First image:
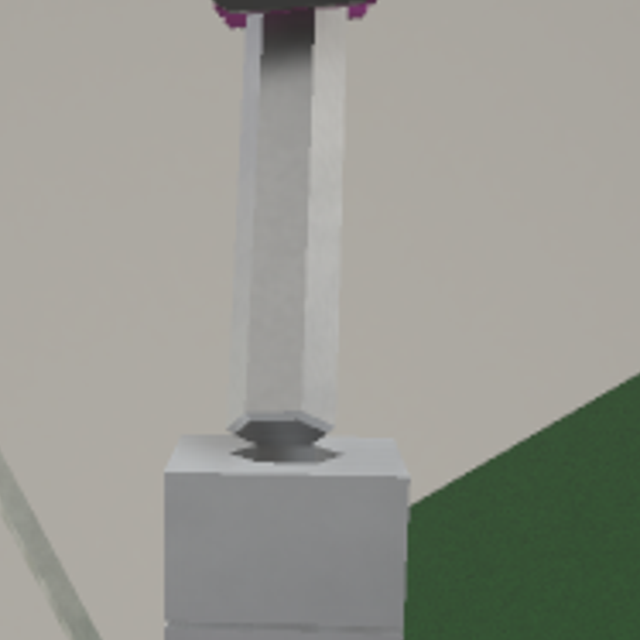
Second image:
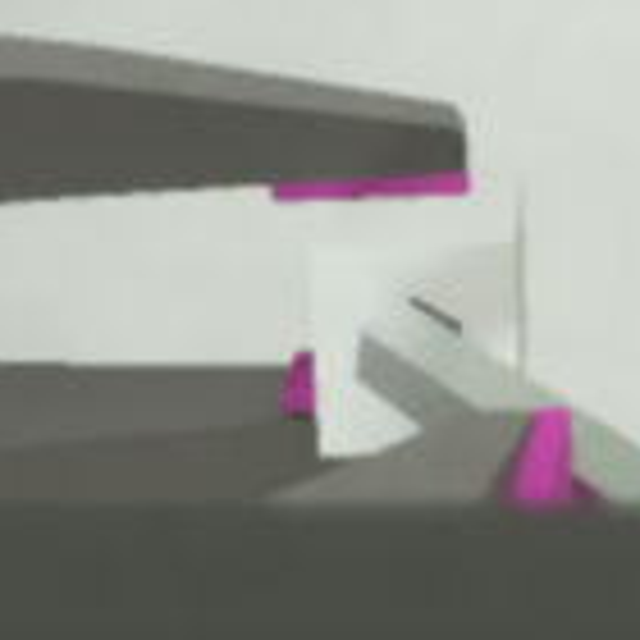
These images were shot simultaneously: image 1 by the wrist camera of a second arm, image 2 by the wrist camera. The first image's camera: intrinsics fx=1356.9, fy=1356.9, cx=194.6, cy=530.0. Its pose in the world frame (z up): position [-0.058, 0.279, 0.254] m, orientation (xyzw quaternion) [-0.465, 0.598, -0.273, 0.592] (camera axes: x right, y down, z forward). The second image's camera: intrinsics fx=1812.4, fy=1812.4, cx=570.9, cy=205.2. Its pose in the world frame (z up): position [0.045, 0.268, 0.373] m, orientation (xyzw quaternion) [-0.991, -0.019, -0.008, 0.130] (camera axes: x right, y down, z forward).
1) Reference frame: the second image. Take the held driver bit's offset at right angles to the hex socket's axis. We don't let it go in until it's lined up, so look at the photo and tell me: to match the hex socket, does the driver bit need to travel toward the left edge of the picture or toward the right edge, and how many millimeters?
Toward the right edge, 1.3 mm

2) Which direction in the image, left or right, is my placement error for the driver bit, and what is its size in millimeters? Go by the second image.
Left, 1.3 mm

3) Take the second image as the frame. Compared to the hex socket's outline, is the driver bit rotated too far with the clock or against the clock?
with

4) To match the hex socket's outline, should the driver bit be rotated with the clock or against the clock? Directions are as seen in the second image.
against

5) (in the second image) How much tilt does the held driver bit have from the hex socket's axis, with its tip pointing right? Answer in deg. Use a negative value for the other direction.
-27
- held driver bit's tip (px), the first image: (280, 434)
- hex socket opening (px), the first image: (286, 453)
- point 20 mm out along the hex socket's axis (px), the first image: (293, 156)
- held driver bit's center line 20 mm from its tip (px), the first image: (290, 171)
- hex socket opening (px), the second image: (415, 350)
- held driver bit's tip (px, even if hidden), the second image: (396, 350)
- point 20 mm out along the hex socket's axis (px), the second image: (389, 445)
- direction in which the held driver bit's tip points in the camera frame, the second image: [-0.47, -0.20, 0.86]
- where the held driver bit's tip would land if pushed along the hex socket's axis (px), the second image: (398, 344)
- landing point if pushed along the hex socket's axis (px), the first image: (279, 456)

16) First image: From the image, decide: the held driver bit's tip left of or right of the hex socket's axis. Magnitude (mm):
0.5 mm left

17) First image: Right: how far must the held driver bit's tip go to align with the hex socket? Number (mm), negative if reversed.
0.5
